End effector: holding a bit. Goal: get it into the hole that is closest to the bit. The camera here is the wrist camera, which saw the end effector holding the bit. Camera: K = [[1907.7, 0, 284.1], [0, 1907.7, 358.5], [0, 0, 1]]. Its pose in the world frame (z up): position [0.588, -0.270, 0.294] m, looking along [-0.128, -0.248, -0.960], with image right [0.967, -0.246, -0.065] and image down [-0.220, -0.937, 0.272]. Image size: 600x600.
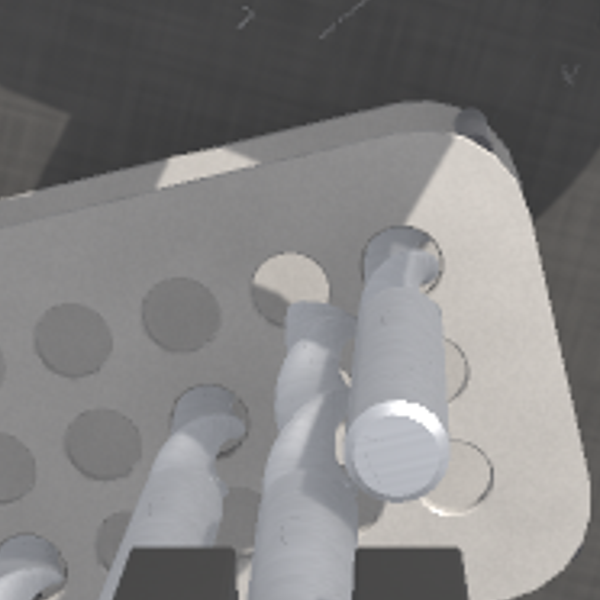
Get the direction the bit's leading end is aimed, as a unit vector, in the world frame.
[0.00, 0.09, -1.00]
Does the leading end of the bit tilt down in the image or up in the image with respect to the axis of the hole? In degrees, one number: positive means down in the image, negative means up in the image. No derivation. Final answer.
-5
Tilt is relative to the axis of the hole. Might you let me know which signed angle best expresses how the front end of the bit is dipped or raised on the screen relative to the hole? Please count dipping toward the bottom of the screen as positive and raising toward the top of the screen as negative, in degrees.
-5°
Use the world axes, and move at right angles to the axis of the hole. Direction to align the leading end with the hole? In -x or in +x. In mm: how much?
-x, 4.8 mm
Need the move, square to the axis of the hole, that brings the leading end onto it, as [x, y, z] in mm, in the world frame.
[-4.8, 2.8, 0.0]
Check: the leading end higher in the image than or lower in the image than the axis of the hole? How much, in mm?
Lower, 1.5 mm
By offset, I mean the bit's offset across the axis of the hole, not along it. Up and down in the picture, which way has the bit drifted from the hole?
Down
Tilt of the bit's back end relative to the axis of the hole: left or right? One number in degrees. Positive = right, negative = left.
1
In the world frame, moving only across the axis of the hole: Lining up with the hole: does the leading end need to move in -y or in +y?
+y
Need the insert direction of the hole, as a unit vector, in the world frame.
[0.00, 0.00, -1.00]
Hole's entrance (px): (290, 291)
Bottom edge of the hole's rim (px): (290, 329)
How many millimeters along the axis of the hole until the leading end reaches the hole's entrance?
Can't tell exactly from nearly end-on: probably 0 to 20 mm. A look from the side would help.
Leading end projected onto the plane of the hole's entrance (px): (327, 302)
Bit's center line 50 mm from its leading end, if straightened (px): (304, 432)
